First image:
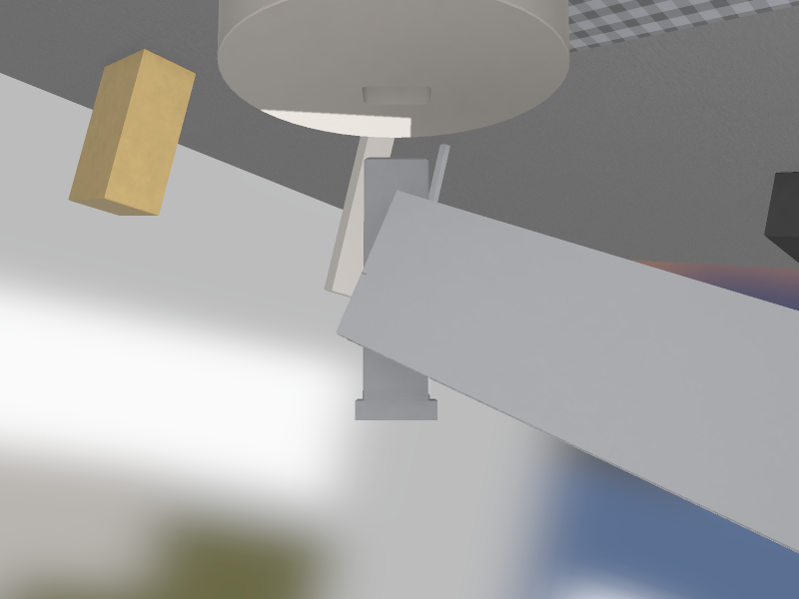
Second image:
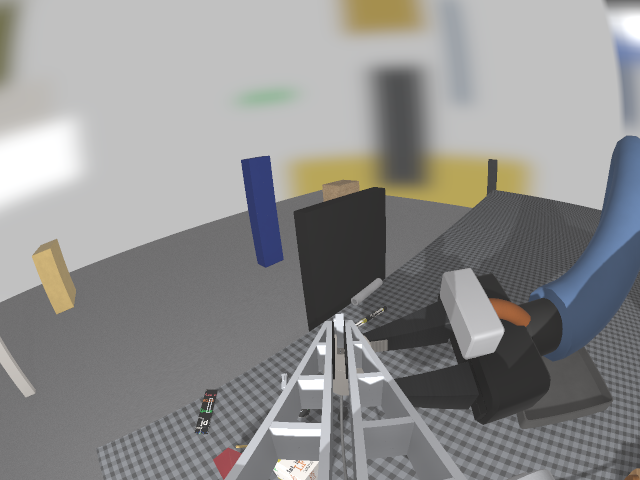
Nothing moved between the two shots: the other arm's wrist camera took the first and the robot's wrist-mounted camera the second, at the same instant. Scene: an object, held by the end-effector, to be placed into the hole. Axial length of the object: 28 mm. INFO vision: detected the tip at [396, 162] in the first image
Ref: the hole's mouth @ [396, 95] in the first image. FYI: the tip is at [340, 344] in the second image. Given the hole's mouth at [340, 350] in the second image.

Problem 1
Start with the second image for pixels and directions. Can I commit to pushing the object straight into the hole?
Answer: Yes. It's lined up and straight, so push it straight in.
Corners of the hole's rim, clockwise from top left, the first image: [361, 86], [431, 86], [429, 104], [364, 104]
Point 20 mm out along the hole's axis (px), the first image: [396, 272]
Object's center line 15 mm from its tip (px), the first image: [396, 297]
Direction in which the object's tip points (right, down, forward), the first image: [0.00, -0.99, 0.10]
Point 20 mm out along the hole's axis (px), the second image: [340, 333]
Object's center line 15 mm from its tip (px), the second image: [340, 331]
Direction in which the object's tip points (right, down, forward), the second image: [0.07, 0.83, 0.56]
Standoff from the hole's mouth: 0.0077 m
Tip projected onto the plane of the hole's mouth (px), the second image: [340, 350]
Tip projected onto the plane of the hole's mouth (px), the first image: [396, 95]

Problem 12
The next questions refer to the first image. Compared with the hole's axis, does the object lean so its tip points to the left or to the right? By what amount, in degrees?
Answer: 0°
